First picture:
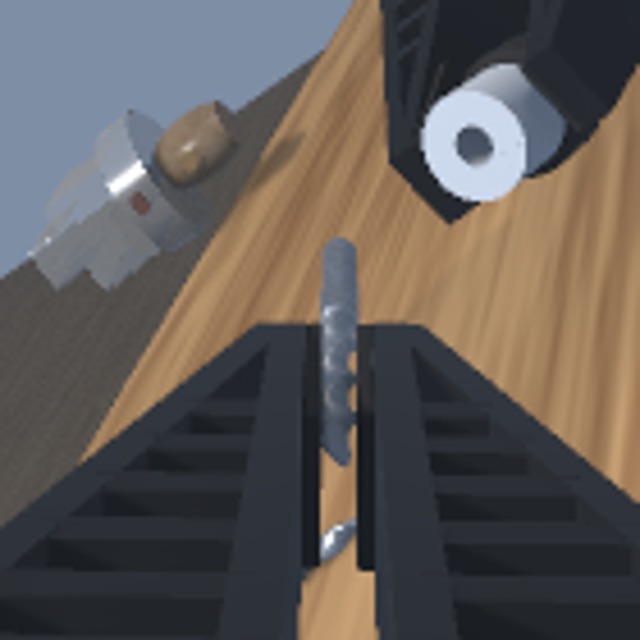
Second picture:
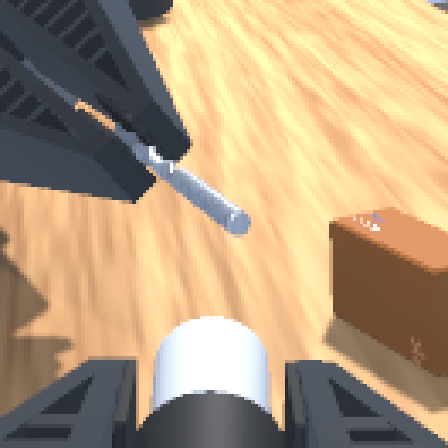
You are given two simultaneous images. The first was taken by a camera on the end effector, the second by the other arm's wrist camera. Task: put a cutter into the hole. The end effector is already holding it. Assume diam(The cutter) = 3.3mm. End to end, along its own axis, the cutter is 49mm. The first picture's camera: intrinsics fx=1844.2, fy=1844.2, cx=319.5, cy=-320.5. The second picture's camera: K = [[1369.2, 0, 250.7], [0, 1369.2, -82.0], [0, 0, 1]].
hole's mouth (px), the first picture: (474, 146)
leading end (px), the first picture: (339, 254)
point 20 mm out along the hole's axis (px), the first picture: (402, 200)
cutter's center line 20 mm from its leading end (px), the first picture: (339, 317)
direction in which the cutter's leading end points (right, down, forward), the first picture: [0.01, 0.04, 1.00]
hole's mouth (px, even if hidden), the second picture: (211, 366)
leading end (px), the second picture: (240, 224)
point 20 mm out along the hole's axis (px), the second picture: (213, 263)
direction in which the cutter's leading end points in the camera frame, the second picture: [0.40, 0.10, -0.91]
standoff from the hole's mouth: 30.1 mm
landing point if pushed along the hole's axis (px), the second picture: (242, 371)
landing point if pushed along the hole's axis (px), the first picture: (455, 166)
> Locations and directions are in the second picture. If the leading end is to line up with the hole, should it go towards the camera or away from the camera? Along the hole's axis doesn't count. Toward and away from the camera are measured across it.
towards
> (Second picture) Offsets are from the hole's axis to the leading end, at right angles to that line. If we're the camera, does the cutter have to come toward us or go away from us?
toward us
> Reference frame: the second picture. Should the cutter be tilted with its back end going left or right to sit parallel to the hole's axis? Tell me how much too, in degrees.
22.8° right
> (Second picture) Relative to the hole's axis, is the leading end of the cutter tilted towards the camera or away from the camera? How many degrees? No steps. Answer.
12.0° towards
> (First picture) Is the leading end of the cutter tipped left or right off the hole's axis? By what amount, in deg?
25.1° left
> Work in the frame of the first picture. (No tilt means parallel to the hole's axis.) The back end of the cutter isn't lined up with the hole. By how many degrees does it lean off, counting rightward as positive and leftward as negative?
+25.1°
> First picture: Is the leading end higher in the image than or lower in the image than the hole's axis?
lower
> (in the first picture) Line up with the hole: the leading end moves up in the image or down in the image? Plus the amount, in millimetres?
2.5 mm up
